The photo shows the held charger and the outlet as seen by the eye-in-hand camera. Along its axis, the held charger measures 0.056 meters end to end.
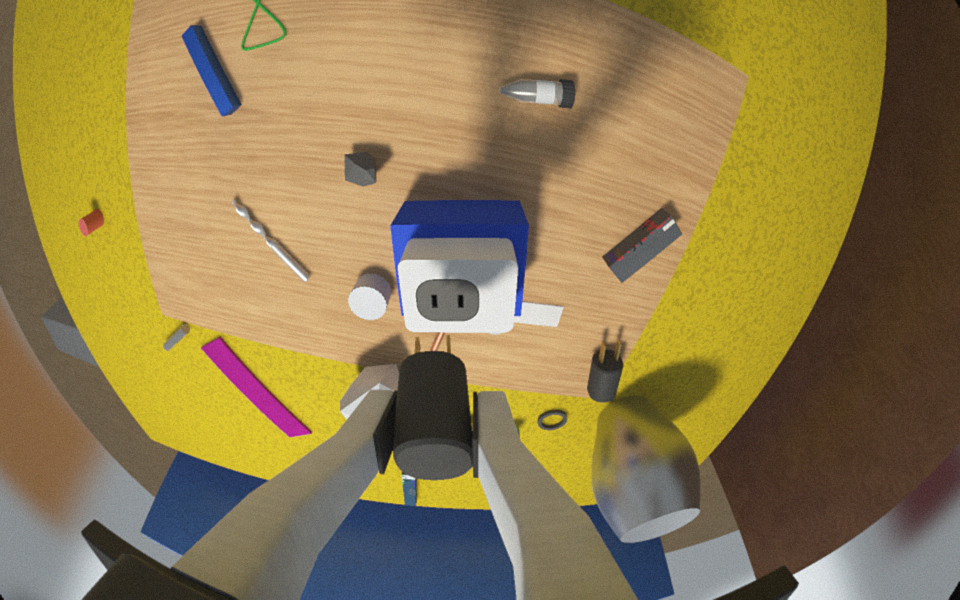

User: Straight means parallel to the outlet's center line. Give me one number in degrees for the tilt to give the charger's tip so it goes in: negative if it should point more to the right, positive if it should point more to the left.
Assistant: -5°

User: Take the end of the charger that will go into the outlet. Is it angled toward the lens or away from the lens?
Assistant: Toward the lens

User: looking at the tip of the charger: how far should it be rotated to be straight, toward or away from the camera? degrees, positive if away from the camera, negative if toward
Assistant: +2°

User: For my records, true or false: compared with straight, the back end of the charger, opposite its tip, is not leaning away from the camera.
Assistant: False

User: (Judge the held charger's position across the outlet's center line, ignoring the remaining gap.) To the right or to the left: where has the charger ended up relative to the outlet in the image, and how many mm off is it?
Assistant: To the left, 4 mm

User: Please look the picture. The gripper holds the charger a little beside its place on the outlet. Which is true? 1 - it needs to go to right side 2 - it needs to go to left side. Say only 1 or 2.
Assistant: 1
